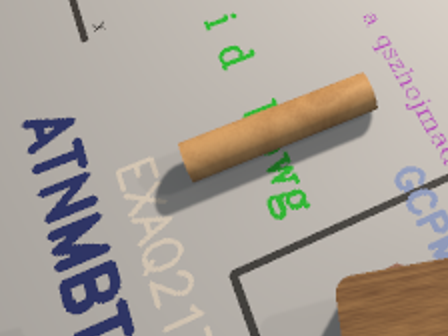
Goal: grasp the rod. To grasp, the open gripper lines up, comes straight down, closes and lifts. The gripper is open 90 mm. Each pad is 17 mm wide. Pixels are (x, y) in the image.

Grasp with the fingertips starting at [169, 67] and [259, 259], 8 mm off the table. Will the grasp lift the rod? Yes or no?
Yes
